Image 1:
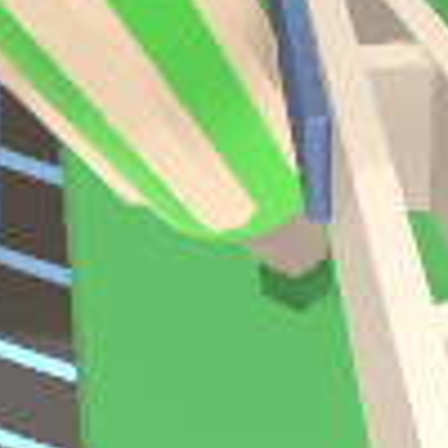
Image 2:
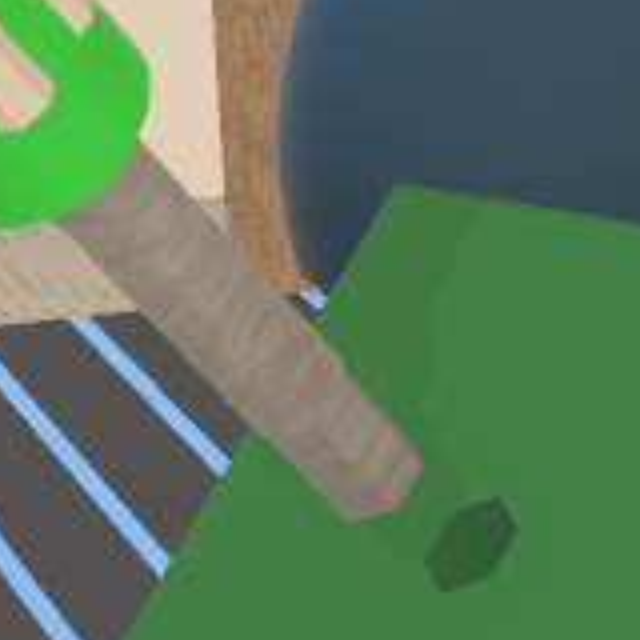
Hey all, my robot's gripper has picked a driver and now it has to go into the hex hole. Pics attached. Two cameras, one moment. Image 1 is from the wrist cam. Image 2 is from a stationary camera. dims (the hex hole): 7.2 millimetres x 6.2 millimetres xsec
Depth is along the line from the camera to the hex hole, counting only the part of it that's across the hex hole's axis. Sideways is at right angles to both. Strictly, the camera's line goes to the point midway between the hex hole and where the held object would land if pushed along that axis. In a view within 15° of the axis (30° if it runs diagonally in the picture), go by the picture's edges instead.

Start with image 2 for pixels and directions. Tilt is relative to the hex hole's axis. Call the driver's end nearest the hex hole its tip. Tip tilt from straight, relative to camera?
6° away from the camera.
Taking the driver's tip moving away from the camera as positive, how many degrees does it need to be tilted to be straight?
-6°
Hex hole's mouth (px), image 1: (295, 272)
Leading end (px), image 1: (291, 240)
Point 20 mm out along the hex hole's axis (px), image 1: (291, 228)
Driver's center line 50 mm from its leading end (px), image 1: (188, 94)
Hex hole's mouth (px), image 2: (470, 544)
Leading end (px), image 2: (379, 481)
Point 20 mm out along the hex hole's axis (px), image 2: (283, 365)
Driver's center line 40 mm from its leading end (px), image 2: (22, 100)
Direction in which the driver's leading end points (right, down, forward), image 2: [0.48, 0.46, 0.75]
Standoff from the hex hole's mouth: 9 mm
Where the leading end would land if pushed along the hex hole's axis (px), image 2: (462, 560)
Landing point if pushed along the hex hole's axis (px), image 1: (293, 260)
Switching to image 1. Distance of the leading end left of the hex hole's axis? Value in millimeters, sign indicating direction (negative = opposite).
0
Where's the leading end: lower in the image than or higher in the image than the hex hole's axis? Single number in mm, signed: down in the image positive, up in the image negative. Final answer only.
-1
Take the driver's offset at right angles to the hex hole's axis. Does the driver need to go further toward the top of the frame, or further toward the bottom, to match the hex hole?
Further toward the bottom
